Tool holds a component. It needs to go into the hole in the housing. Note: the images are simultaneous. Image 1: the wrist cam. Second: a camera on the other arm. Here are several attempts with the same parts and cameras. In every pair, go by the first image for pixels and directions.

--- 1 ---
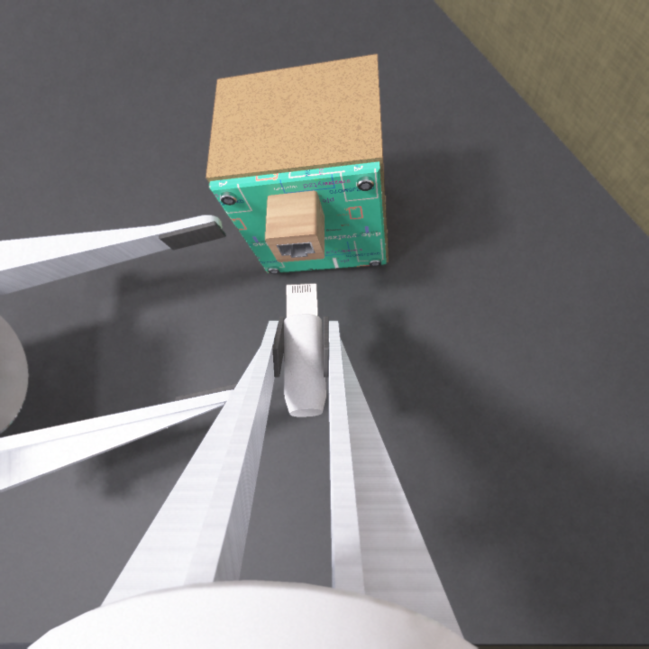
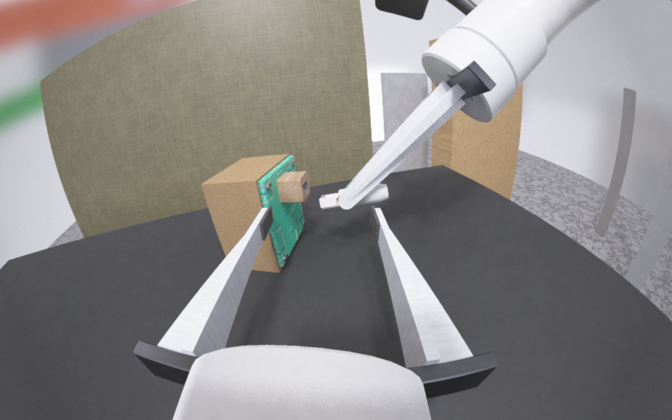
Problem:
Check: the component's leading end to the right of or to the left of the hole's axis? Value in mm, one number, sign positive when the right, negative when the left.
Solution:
2.6
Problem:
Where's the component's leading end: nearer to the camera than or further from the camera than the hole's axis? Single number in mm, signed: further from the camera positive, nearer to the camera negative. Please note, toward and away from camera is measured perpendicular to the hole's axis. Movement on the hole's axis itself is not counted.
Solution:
12.5
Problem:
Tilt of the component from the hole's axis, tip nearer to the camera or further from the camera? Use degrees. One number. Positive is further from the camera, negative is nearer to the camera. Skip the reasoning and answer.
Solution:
8
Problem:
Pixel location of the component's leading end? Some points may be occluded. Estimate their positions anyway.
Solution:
[301, 288]
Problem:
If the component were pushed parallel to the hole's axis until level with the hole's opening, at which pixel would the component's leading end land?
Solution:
[302, 264]
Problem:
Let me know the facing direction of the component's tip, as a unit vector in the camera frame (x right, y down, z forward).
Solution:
[-0.06, -0.89, 0.45]

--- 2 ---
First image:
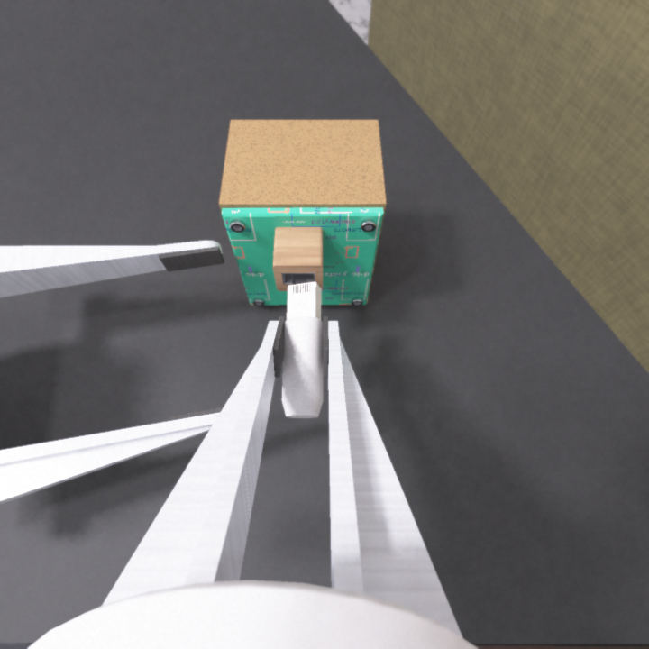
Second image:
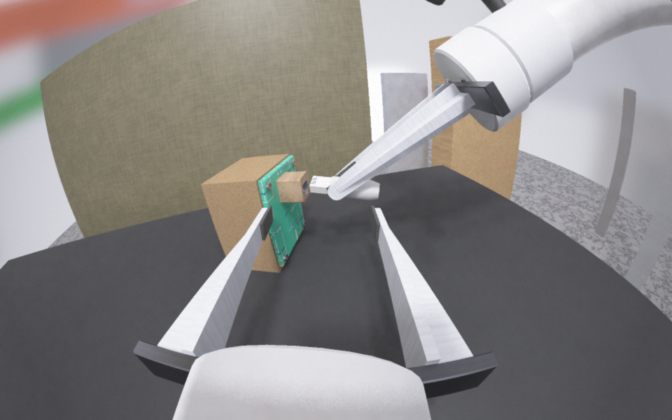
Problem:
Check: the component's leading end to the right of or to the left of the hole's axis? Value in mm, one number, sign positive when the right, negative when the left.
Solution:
2.5
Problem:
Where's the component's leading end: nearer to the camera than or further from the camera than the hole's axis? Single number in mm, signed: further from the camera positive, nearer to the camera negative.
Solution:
-1.1
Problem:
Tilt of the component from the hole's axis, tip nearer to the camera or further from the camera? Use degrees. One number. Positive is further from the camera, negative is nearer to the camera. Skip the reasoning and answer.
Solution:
-8
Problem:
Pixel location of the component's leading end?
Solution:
[304, 286]
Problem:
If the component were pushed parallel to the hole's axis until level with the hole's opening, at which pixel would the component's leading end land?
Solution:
[305, 277]
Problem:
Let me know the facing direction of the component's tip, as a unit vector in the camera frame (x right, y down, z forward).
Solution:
[0.00, -0.94, 0.33]

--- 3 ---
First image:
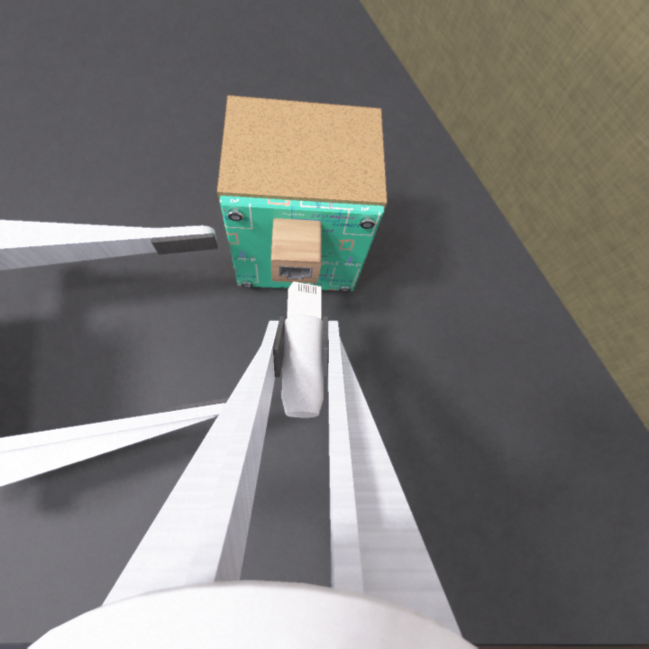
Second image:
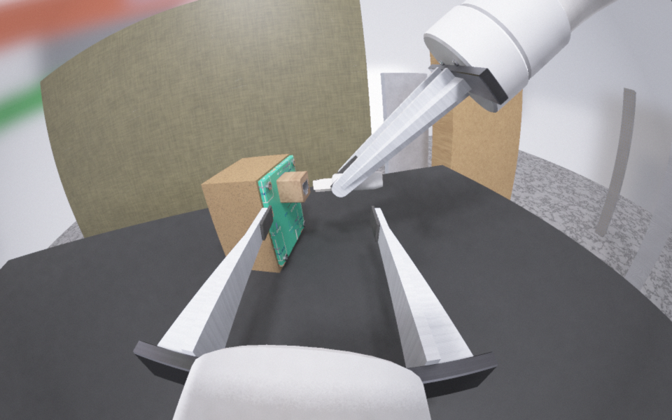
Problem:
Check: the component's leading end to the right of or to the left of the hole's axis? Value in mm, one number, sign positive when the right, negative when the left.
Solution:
3.9
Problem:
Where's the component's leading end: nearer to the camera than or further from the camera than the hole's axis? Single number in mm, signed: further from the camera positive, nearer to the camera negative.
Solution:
0.2
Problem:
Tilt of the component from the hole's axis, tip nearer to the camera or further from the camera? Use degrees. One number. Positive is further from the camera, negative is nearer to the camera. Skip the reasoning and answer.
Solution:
3
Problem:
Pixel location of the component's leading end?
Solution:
[304, 287]
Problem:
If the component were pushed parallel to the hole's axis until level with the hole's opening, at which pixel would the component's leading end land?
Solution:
[305, 272]
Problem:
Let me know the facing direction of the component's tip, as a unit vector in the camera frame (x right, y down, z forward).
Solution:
[0.00, -0.91, 0.40]

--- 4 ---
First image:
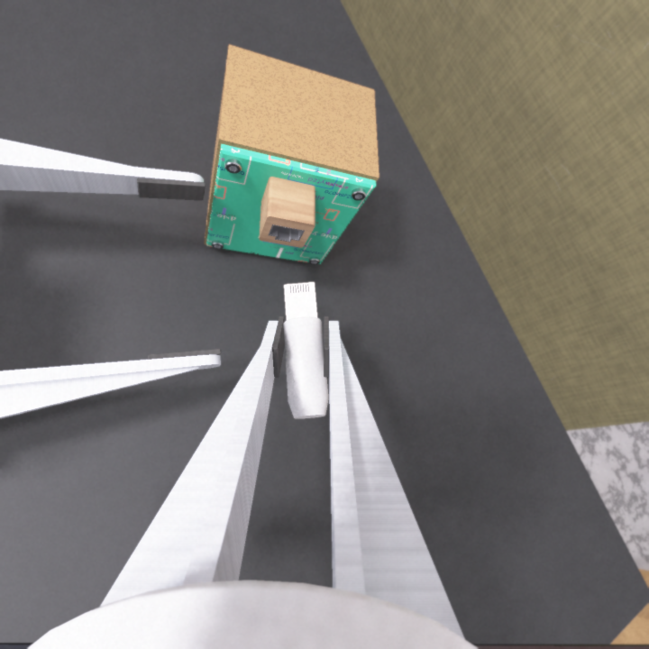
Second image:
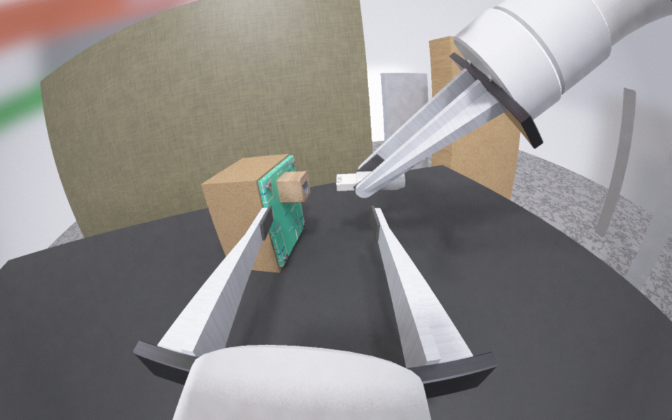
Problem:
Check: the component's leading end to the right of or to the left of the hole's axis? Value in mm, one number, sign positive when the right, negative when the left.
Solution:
6.0
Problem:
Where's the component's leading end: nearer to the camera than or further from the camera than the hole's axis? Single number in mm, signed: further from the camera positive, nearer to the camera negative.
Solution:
1.6
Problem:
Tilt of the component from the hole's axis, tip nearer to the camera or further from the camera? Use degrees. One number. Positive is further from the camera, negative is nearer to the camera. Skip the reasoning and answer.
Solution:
-2
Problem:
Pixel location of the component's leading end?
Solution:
[299, 286]
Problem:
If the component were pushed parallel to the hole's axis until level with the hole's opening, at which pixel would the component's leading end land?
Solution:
[300, 235]
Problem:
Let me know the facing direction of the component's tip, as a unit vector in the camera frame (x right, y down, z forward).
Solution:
[-0.09, -0.95, 0.30]

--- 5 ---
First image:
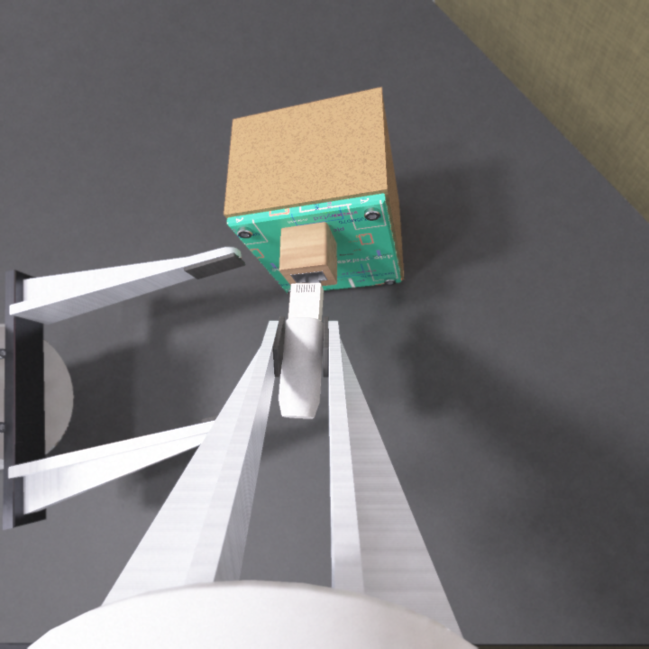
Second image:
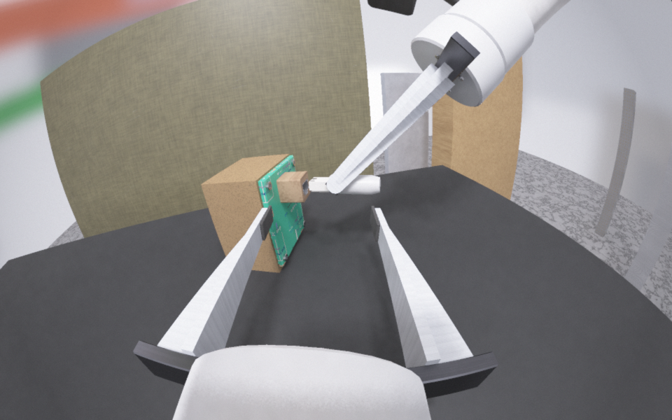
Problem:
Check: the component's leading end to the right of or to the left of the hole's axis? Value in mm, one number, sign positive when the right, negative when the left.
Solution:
-0.5
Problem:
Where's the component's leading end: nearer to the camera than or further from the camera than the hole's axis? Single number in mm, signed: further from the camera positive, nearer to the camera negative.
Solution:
-1.9
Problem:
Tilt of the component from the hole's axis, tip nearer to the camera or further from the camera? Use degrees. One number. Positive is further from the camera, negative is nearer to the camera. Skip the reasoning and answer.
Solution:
-2
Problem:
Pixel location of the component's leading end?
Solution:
[307, 286]
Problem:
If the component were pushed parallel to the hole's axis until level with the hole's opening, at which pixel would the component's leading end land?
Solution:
[308, 275]
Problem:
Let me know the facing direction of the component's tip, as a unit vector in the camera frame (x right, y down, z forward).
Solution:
[0.06, -0.95, 0.30]

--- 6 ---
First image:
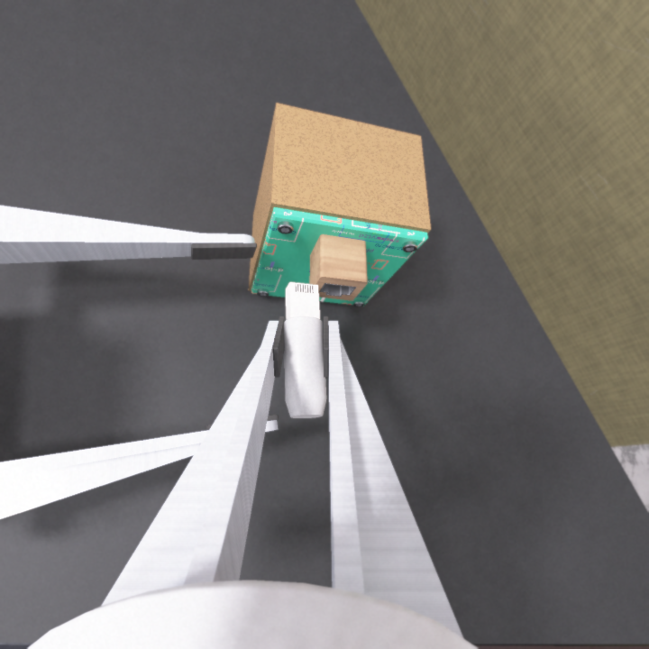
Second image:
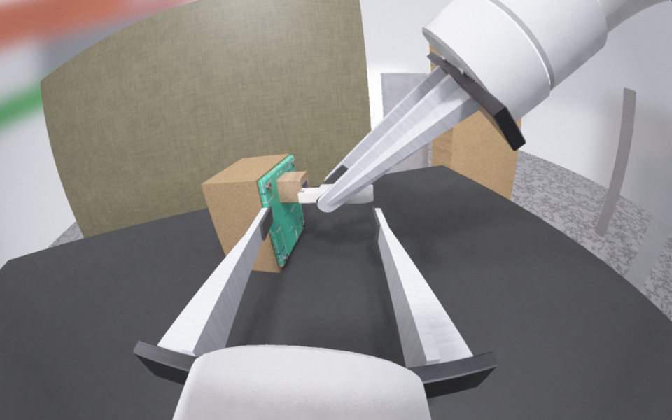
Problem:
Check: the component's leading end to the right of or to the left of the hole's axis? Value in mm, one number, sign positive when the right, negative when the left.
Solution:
-14.6
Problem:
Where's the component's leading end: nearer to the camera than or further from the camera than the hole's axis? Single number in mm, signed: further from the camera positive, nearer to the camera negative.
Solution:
-3.2
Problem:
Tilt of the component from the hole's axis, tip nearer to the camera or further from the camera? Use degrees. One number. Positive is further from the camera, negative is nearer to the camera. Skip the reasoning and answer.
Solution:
-1
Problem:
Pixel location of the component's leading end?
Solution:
[301, 286]
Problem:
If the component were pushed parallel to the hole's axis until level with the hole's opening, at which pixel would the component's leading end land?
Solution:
[301, 285]
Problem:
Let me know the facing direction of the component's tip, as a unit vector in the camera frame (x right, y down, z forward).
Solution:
[-0.05, -0.94, 0.33]
